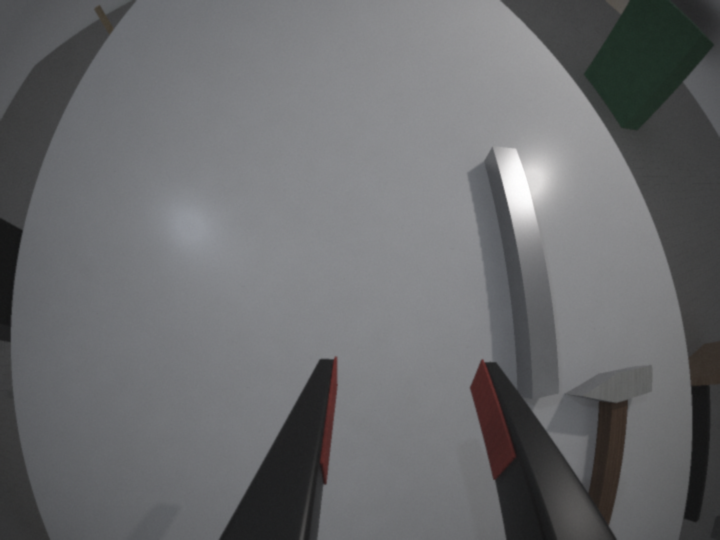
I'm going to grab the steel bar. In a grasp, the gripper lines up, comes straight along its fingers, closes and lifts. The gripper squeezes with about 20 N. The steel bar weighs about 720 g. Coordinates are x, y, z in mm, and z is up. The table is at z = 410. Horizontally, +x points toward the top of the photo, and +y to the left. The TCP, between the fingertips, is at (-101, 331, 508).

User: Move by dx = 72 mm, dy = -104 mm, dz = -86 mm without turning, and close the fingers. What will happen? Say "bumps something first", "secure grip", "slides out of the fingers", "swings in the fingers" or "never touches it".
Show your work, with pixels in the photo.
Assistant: Open fingertips: (496, 253) and (551, 258)
Their height above the table: 12 mm
Way in: clear.
The fingers overlap it by 20 mm from their tips.
Width at the pads: 24 mm
Once gripped, the pads press on it about 5° from head-on.
Weight: about 720 g
Center of mass: (525, 262)
The pads can hold that.
Answer: secure grip

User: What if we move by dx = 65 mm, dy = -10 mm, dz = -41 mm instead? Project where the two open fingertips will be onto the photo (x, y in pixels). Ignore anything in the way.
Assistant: (365, 237) and (455, 242)

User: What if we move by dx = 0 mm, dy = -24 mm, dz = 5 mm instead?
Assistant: (410, 371) and (538, 367)

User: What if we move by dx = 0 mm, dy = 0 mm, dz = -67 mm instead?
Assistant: (346, 365) and (432, 368)

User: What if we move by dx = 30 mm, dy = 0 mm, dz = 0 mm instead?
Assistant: (338, 285) and (470, 291)
